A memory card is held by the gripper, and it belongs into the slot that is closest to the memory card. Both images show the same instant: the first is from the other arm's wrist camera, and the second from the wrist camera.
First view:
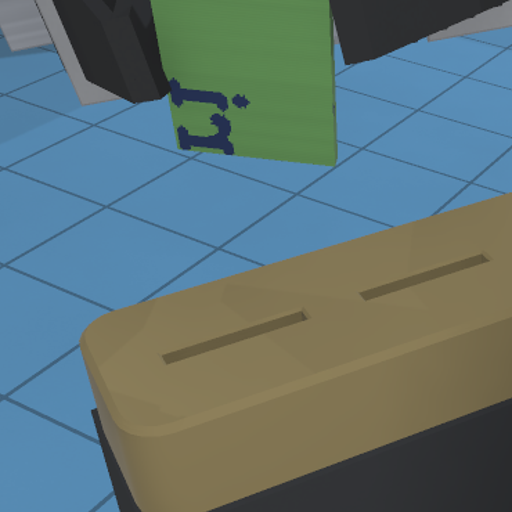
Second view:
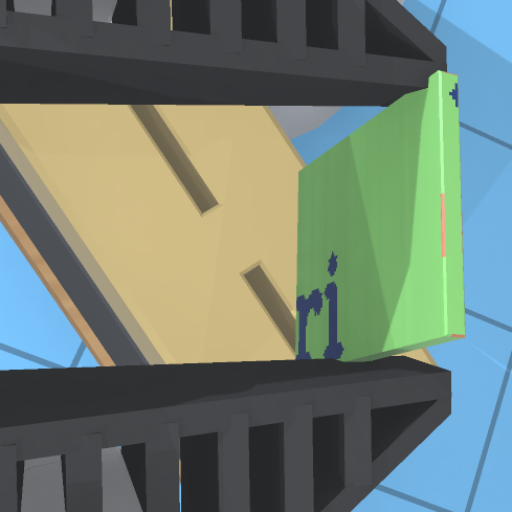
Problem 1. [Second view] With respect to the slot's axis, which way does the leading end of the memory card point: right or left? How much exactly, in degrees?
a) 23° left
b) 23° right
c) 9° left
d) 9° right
c

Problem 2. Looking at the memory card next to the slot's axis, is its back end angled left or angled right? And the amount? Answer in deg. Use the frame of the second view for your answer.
9° right

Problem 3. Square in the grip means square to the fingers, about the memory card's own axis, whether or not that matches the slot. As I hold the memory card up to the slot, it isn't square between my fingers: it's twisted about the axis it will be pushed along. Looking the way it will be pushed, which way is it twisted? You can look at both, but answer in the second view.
Clockwise

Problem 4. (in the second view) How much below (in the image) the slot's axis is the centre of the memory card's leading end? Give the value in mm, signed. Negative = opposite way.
-5.3

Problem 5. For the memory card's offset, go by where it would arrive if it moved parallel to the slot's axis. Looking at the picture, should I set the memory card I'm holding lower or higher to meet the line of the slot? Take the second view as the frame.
lower

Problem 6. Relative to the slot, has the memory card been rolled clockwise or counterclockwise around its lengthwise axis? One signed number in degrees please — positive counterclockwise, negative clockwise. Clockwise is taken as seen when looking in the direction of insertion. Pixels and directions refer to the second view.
-36

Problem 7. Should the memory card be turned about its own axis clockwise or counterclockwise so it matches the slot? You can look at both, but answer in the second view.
counterclockwise

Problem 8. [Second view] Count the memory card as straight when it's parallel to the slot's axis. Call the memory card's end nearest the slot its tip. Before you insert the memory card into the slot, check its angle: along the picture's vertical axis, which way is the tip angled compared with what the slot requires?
Down

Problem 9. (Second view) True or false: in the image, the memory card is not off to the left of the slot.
False

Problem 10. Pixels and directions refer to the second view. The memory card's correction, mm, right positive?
6.6 mm
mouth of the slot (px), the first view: (235, 334)
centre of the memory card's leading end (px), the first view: (257, 154)
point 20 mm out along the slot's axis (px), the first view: (219, 230)
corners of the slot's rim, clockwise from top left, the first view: (160, 352), (301, 308), (308, 317), (166, 362)
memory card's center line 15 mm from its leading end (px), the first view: (247, 66)
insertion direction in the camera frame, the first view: [0.03, 0.75, 0.66]
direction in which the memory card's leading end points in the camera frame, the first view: [0.00, 0.62, 0.78]
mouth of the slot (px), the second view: (298, 339)
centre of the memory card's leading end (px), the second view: (304, 271)
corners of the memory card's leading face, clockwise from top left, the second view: (297, 172), (314, 174), (311, 375), (294, 374)
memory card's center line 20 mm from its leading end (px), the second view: (386, 231)
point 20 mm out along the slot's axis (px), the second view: (335, 326)
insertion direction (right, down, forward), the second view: [-0.35, 0.17, 0.92]
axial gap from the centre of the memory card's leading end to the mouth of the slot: 29.5 mm
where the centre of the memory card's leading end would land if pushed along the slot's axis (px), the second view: (255, 301)
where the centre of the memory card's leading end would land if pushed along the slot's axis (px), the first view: (276, 313)
